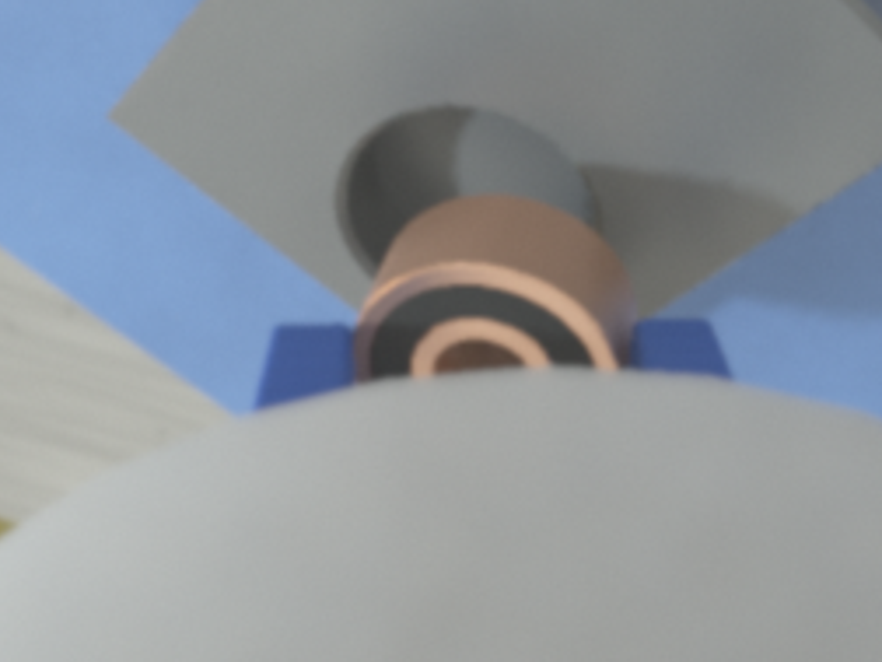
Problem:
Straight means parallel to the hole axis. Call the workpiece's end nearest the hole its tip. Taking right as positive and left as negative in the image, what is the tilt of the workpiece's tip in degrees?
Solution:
2.1°
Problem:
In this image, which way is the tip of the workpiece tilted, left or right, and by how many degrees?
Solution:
Right, 2.1 degrees
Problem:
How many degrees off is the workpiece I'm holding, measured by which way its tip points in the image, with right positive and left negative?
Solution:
2.1°
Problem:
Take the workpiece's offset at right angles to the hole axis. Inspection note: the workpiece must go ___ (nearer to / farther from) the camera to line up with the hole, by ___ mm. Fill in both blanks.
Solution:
Nearer to, 1.7 mm
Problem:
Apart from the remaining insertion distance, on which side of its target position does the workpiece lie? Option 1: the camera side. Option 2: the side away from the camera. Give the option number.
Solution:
2
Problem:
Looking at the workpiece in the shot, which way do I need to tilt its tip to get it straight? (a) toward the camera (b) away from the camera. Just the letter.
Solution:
a
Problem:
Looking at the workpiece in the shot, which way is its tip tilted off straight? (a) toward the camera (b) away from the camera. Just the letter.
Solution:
b
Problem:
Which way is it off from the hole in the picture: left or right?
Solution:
Right
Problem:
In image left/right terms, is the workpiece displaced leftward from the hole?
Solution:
No
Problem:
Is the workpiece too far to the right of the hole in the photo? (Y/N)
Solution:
Y
